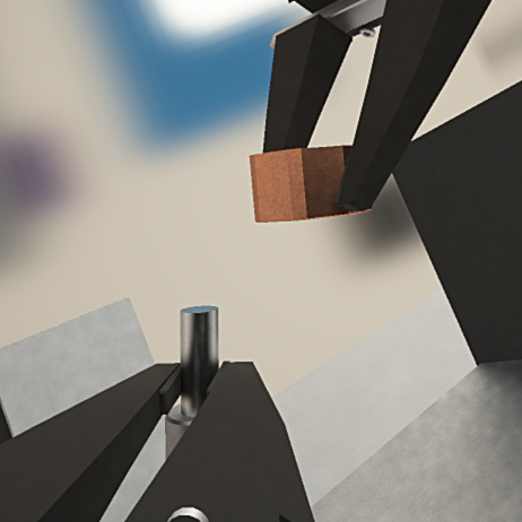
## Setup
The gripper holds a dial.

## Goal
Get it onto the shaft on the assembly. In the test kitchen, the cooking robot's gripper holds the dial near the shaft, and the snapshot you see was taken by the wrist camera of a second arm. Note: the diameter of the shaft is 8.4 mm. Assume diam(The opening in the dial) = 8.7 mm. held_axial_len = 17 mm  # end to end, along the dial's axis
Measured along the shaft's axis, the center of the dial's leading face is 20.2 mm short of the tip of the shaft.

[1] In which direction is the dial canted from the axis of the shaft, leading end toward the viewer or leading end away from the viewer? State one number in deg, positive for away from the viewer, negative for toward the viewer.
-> +1
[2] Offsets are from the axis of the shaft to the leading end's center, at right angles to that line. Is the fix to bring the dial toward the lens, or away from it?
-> Toward the lens, 10.2 mm.
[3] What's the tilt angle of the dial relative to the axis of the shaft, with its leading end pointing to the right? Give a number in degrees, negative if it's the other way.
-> +4
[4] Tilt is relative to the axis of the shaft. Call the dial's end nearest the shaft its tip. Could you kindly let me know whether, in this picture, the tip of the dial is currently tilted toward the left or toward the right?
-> The tip is tilted toward the right.
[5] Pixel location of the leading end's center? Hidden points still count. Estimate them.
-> (313, 215)
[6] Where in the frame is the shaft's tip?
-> (199, 309)
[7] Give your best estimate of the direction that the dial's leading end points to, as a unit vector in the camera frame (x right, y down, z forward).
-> [0.09, 1.00, -0.02]
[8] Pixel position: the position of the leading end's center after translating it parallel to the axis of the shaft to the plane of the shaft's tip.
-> (314, 295)
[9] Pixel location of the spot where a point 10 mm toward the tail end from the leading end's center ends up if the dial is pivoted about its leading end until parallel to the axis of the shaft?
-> (312, 176)
